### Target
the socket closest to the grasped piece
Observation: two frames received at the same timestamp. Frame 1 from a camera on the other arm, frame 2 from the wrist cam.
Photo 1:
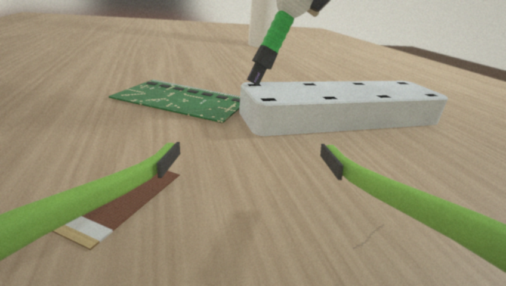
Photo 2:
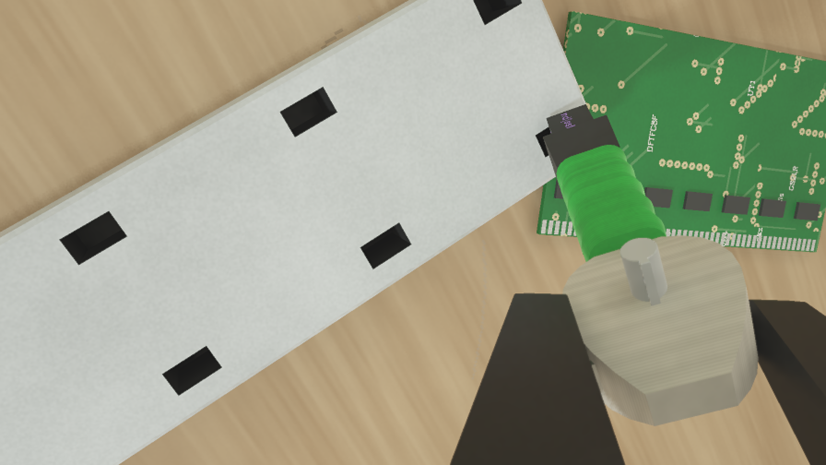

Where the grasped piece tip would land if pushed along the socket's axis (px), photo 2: (562, 119)
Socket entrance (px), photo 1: (254, 85)

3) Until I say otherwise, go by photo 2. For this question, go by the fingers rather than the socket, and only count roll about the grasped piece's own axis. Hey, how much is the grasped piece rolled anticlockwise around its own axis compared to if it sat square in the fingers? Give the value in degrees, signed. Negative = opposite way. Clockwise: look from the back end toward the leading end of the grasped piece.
24
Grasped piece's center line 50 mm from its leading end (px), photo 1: (284, 19)
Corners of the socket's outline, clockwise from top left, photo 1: (247, 83), (259, 83), (261, 86), (249, 86)
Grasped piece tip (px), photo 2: (568, 119)

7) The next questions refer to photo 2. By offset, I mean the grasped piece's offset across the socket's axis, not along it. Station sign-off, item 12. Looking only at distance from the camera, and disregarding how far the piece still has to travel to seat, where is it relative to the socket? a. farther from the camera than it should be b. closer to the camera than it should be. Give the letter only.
a

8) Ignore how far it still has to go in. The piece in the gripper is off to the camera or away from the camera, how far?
Away from the camera, 0.7 mm.

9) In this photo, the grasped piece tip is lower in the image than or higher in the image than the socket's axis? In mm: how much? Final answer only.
Higher, 3.5 mm
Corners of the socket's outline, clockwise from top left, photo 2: (535, 135), (570, 112), (579, 135), (545, 157)

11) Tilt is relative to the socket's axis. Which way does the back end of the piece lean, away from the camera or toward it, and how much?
Toward the camera, 18 degrees.
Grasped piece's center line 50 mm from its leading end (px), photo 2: (626, 251)
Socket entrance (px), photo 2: (557, 135)
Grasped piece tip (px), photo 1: (252, 82)
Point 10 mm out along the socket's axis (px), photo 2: (582, 137)

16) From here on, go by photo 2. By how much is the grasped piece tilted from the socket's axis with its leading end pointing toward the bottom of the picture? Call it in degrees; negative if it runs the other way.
-24
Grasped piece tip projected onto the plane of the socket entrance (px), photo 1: (252, 86)
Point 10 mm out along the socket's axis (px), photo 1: (255, 71)
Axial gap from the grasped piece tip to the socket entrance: 2.5 mm

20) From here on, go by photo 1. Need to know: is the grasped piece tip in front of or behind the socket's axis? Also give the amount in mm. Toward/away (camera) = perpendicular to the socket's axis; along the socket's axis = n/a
In front, 3.2 mm
